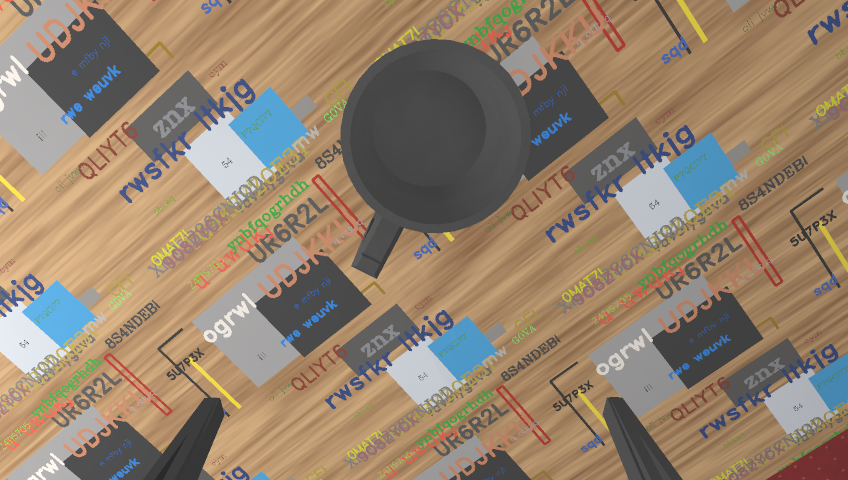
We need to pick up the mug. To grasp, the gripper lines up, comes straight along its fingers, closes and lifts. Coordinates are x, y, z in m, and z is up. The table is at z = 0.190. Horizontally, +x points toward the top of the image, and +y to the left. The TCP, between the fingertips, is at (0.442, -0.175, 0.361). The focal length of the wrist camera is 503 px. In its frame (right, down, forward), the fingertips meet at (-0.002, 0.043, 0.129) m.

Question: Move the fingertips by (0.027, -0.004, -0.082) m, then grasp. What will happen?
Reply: A finger catches its edge, and pushes it aside.

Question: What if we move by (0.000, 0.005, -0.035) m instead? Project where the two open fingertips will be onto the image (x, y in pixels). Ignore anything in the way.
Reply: (245, 344) and (549, 345)

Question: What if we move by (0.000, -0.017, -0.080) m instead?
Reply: (336, 294) and (574, 295)

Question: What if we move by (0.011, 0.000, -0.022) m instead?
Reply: (247, 328) and (580, 329)

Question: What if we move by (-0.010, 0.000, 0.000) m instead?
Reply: (226, 438) and (601, 437)

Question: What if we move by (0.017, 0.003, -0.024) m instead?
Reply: (238, 307) and (572, 308)

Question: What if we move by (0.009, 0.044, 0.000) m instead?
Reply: (41, 374) and (434, 374)
